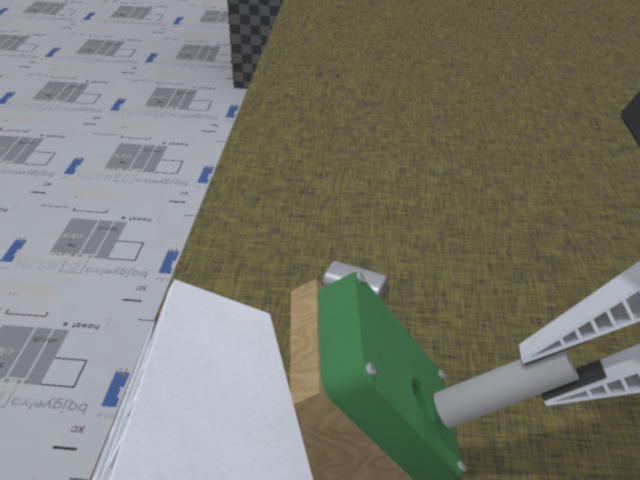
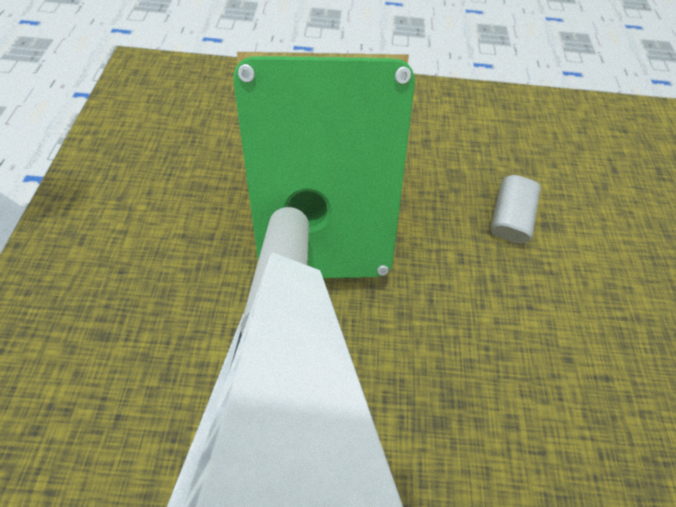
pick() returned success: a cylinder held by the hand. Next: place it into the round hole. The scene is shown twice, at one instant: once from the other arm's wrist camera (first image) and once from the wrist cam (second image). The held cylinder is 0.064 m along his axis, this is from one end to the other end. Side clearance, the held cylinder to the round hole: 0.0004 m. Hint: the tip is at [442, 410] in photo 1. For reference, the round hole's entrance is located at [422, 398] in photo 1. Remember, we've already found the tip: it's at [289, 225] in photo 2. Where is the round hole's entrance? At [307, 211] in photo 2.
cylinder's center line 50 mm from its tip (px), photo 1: [540, 372]
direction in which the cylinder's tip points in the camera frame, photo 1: [-0.84, 0.43, 0.32]
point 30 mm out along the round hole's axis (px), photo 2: [306, 243]
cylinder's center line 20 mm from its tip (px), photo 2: [285, 248]
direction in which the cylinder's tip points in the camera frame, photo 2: [-0.06, -0.53, 0.85]
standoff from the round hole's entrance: 7.7 mm
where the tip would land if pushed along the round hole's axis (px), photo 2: [290, 218]
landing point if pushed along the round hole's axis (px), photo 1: [428, 415]
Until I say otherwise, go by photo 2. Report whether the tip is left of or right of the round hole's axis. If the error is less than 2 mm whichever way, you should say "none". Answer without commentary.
left
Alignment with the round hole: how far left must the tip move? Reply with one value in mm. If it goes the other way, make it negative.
-7.7
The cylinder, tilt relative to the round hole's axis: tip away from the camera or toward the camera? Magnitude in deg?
toward, 1 degree
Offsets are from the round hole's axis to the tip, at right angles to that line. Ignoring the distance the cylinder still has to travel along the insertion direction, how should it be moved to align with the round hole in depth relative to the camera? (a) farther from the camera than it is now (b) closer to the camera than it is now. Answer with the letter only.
b
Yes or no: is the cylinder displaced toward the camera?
No
